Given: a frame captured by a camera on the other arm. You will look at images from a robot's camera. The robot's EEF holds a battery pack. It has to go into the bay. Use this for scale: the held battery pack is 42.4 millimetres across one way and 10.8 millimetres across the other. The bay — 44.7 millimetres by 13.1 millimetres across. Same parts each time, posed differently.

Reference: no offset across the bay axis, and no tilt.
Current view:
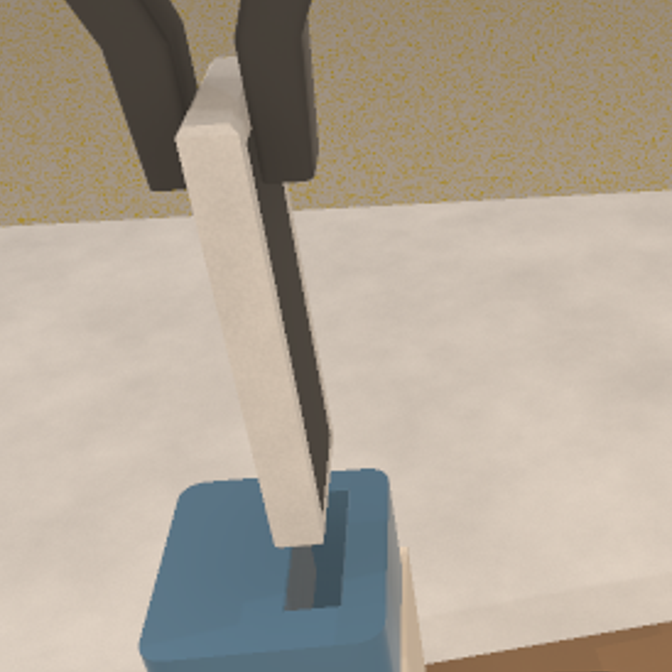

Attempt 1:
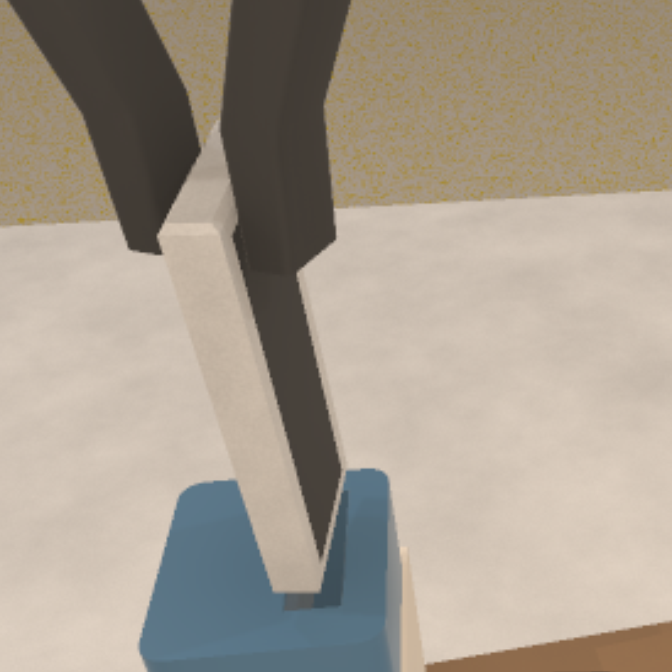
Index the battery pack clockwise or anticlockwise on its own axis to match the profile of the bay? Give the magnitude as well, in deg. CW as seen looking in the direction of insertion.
Anticlockwise, 6.9 deg

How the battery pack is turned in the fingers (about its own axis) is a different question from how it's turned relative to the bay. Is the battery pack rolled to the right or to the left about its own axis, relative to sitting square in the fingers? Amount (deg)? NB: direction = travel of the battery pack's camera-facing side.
Right, 20.2 deg

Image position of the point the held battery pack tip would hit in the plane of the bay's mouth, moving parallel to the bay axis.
[318, 552]

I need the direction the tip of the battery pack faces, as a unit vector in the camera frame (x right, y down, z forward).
[0.04, 0.72, 0.70]
